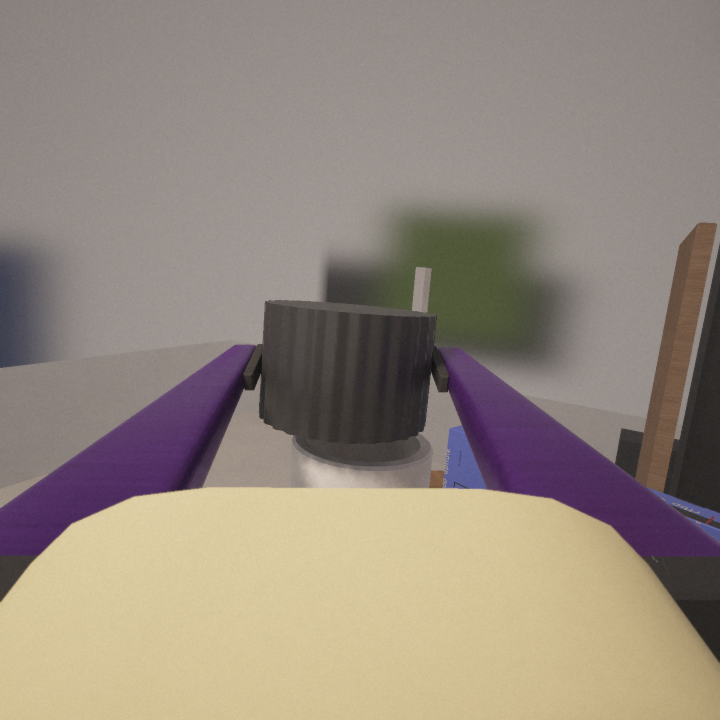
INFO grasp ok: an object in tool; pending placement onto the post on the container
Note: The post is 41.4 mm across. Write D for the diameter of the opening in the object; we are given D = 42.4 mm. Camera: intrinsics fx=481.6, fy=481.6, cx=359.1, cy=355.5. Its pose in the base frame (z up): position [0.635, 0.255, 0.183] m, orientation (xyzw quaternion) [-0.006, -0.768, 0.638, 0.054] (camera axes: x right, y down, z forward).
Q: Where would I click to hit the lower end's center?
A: (342, 416)
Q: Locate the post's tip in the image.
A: (362, 439)
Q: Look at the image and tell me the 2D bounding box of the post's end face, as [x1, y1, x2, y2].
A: [295, 417, 430, 466]
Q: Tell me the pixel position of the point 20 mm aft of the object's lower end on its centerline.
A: (348, 345)
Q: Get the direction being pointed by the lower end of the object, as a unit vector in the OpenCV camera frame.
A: [-0.08, 0.99, 0.15]
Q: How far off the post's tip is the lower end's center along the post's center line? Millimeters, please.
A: 8 mm
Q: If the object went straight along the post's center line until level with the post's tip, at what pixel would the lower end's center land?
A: (340, 444)
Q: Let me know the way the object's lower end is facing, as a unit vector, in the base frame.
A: [0.01, 0.03, -1.00]
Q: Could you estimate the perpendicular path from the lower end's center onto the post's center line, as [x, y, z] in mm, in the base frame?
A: [-6.8, -5.4, 0.0]
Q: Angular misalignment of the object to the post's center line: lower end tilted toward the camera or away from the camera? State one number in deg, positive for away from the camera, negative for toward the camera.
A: -1.9
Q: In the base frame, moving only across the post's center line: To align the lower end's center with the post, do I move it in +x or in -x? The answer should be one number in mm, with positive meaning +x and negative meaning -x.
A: -7
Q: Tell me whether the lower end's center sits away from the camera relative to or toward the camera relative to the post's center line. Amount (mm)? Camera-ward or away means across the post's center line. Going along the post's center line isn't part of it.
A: 6 mm toward
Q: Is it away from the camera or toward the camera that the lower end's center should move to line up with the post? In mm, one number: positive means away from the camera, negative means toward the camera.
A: 6
